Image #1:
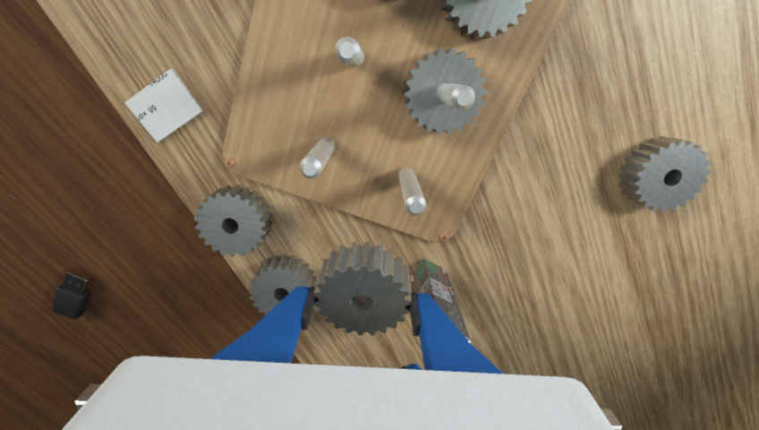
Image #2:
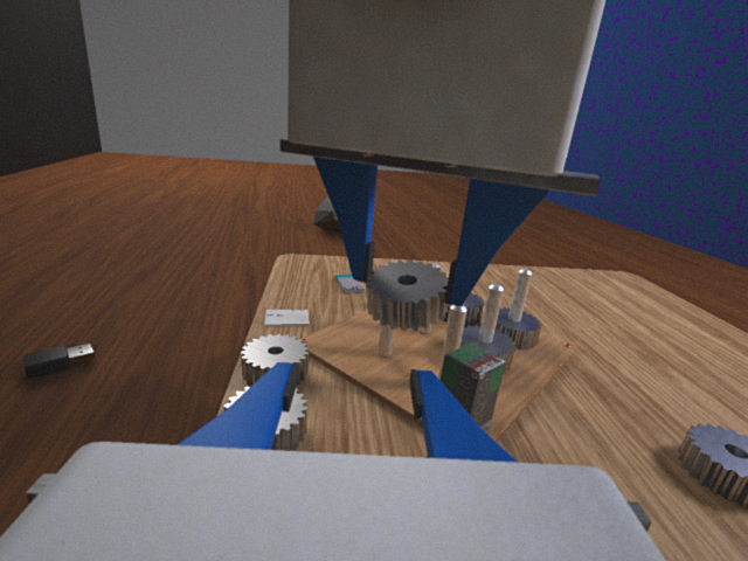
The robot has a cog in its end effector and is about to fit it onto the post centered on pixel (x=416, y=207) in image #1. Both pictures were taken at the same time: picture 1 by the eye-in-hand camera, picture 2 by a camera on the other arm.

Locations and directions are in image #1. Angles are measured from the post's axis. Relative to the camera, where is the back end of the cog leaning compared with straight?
Away from the camera
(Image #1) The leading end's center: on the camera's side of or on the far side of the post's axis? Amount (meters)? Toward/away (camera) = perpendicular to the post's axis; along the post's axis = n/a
0.028 m to the far side
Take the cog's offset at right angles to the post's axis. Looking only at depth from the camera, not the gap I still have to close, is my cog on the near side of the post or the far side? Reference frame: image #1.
It's on the far side.
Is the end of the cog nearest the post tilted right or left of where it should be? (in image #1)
right
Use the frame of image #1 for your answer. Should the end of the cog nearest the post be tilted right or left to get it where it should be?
left
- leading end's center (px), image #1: (365, 277)
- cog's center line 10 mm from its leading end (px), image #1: (363, 294)
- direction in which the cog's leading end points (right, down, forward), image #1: [0.05, -0.55, 0.84]
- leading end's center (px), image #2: (407, 306)
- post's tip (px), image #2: (459, 305)
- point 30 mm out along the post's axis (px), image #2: (468, 252)
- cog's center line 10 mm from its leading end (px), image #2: (407, 288)
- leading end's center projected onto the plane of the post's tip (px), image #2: (405, 317)
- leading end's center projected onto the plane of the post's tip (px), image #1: (365, 269)
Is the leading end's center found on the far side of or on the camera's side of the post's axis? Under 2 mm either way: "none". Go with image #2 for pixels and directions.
camera's side
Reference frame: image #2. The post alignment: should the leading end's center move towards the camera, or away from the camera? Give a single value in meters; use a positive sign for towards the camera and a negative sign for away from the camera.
-0.026
